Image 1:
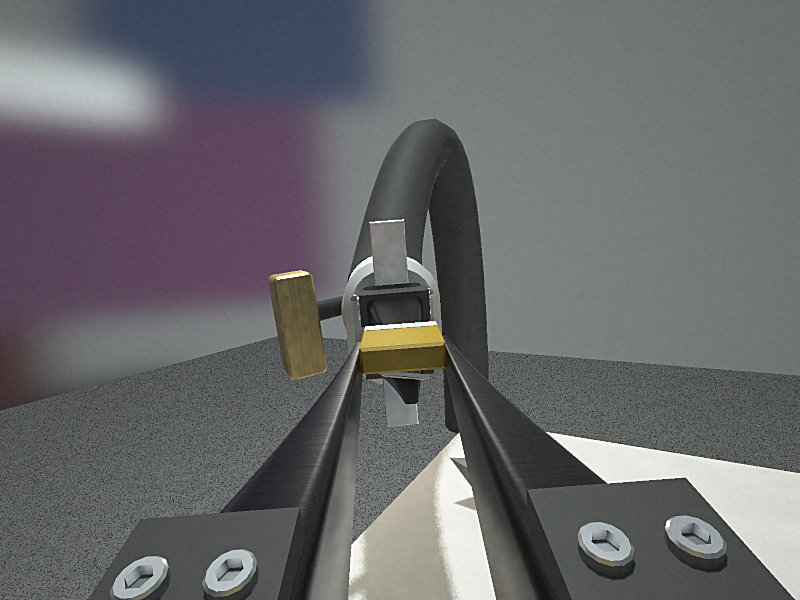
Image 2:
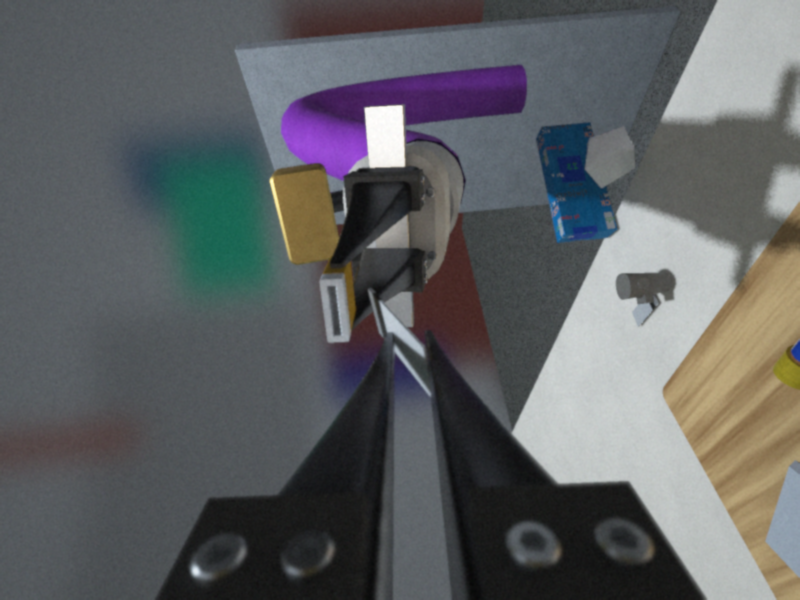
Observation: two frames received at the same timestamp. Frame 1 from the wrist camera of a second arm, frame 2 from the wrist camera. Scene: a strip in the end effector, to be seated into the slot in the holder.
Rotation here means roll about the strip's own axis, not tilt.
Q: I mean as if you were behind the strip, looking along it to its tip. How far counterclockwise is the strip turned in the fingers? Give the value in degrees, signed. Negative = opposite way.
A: 9
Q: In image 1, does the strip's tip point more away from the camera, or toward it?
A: Toward
